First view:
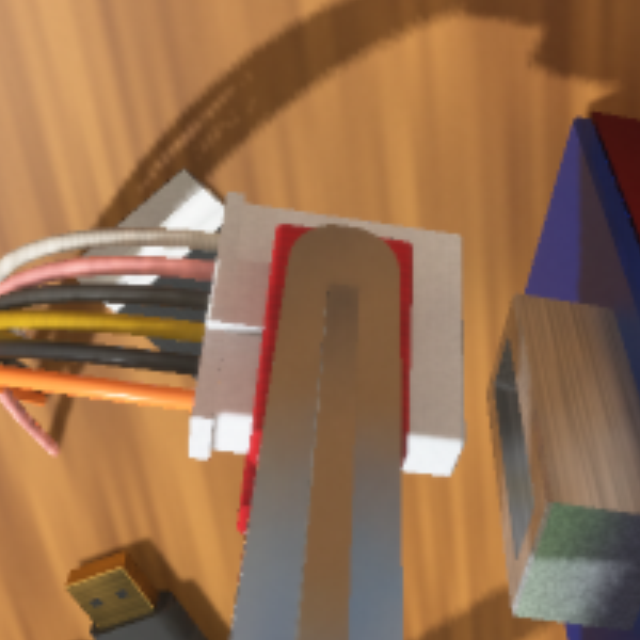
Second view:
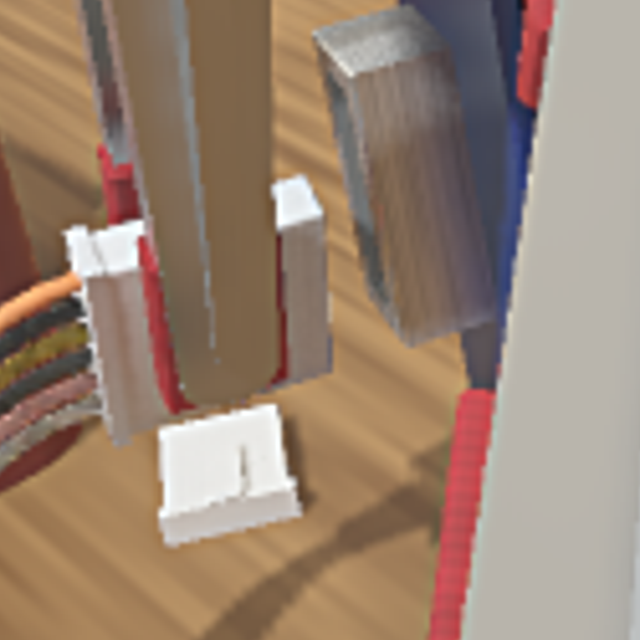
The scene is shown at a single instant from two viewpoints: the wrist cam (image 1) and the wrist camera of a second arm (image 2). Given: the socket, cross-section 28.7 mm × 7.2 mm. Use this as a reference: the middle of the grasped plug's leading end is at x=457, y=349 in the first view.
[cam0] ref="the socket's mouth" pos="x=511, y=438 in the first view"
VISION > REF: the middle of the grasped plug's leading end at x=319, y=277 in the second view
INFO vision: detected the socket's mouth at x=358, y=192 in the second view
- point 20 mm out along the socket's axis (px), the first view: x=315, y=410
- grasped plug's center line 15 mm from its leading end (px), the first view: x=317, y=331
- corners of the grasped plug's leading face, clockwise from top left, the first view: x=462, y=232, x=465, y=443, x=451, y=479, x=449, y=271
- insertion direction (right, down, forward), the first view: [0.98, 0.15, 0.13]
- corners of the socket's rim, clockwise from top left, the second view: x=325, y=67, x=345, y=91, x=391, y=312, x=370, y=285
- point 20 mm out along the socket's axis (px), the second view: x=185, y=246
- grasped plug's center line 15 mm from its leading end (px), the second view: x=191, y=314
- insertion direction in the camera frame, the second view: [0.87, -0.30, 0.38]
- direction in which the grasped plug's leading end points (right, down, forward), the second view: [0.87, -0.27, 0.41]
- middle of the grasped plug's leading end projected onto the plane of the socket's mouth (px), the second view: x=367, y=261
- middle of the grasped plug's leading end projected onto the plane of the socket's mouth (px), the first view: x=509, y=357
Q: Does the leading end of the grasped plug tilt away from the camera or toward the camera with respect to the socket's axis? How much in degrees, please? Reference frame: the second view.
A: 1.3 degrees away
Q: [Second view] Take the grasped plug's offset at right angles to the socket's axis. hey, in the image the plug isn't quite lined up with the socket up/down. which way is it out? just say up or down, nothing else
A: down
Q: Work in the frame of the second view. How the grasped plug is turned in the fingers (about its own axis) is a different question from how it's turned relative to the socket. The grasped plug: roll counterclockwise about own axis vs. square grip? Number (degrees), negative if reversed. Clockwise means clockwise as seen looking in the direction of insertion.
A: 1.5
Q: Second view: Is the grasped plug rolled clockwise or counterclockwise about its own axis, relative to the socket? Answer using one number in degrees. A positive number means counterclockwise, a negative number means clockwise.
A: -19.3
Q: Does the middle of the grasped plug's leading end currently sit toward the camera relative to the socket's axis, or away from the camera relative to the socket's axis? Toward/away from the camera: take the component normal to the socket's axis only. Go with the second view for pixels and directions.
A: away
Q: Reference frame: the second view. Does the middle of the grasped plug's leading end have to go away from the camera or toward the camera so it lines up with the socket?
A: toward
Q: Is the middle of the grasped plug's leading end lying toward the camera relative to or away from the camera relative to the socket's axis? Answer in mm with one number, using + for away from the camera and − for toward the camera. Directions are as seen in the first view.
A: 7.3
